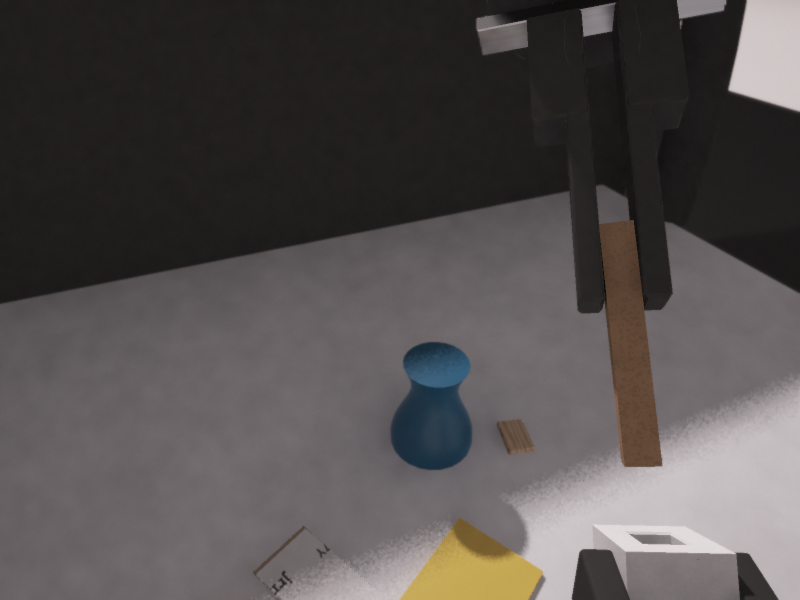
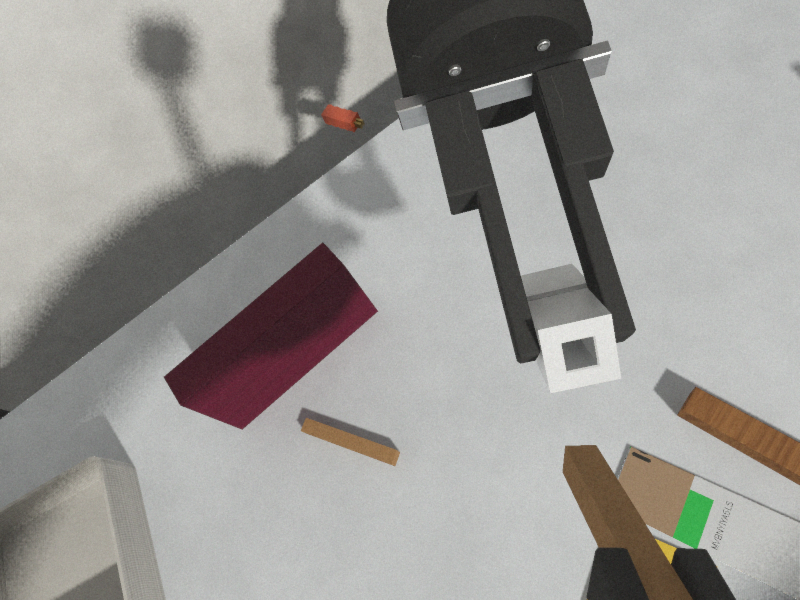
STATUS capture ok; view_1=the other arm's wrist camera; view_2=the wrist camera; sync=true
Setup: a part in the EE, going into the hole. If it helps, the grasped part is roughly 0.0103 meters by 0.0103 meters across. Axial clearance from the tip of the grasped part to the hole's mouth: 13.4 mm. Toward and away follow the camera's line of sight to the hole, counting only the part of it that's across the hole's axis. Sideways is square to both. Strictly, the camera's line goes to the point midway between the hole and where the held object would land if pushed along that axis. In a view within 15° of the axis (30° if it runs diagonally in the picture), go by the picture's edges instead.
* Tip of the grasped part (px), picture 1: (641, 464)
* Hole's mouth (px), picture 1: (657, 537)
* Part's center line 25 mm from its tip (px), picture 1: (632, 380)
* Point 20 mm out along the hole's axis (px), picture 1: (652, 453)
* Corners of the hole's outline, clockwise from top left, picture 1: (627, 531), (670, 532), (690, 544), (644, 543)
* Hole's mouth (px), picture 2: (580, 354)
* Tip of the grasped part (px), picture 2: (579, 458)
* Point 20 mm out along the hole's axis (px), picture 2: (597, 382)
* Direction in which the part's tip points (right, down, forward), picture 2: [-0.01, -0.31, 0.95]
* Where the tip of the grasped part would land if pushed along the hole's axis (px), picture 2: (569, 436)
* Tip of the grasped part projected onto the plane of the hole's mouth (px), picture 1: (644, 510)
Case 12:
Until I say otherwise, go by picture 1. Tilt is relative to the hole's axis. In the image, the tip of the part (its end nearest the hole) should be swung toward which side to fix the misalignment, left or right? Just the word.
left
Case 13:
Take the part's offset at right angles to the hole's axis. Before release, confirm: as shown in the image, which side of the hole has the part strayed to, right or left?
Left
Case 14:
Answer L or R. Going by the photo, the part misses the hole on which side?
L
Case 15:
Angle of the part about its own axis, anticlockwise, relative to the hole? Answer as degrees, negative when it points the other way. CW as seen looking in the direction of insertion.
-14
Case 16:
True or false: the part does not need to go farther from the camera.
True
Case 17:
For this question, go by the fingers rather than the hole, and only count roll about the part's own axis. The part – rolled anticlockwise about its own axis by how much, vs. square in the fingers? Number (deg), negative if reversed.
0
